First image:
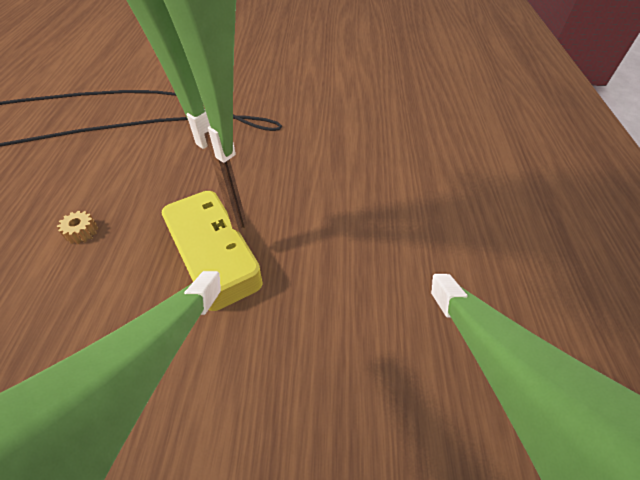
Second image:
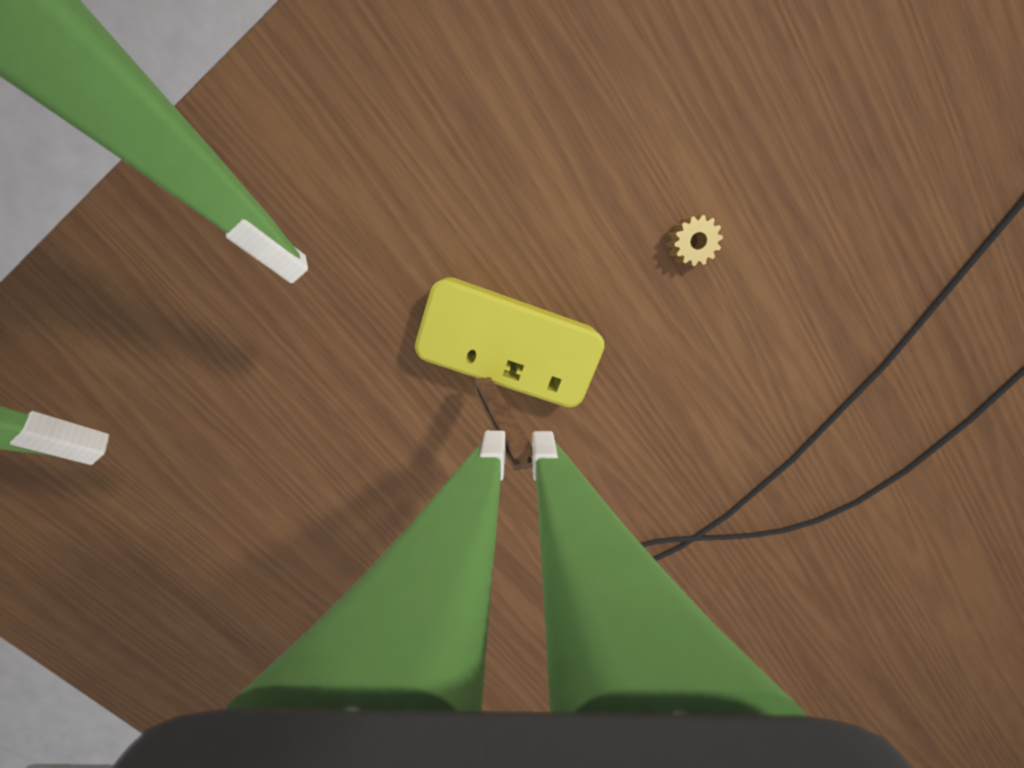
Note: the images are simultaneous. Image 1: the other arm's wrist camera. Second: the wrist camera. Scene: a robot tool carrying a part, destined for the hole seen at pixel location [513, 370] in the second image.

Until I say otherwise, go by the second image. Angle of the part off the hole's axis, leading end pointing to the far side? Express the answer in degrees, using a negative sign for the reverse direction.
-6.0

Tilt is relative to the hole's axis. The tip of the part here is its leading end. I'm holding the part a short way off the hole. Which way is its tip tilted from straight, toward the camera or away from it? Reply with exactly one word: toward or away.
toward

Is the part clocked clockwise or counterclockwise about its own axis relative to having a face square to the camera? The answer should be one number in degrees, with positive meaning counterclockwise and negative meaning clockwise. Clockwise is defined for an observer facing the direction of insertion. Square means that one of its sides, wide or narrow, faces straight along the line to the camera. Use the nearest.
-25.5

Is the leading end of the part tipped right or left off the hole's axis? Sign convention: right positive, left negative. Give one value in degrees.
-15.5

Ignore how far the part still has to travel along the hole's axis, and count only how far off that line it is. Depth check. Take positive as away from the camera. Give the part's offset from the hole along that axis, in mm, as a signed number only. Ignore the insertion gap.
+7.5

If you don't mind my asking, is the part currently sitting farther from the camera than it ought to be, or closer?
farther

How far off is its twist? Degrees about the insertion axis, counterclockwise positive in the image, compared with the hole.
+18.8

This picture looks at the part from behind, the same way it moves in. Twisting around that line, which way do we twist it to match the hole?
Clockwise.
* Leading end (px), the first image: (240, 227)
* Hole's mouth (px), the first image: (219, 225)
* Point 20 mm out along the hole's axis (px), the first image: (213, 205)
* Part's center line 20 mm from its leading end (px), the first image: (233, 202)
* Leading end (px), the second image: (483, 384)
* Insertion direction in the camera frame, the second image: [-0.03, -0.30, 0.95]
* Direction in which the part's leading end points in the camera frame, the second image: [-0.28, -0.40, 0.87]
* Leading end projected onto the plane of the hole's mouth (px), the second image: (483, 383)
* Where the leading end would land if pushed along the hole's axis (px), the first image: (240, 230)
